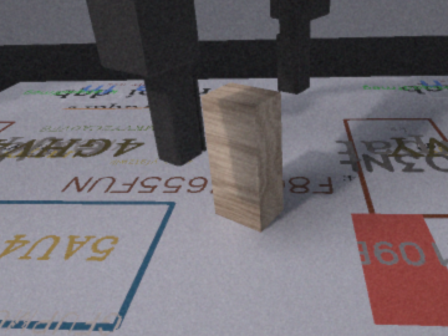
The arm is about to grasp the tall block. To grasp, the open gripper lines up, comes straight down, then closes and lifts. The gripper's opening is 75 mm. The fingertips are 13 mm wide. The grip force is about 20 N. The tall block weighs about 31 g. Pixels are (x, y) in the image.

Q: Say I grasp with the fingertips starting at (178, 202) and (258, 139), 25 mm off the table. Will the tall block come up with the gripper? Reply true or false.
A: true
